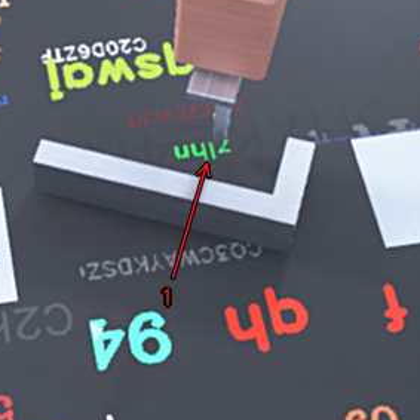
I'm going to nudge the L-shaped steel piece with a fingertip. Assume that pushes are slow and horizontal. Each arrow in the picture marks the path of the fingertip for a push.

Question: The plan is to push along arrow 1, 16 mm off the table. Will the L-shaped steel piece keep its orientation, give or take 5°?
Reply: No.
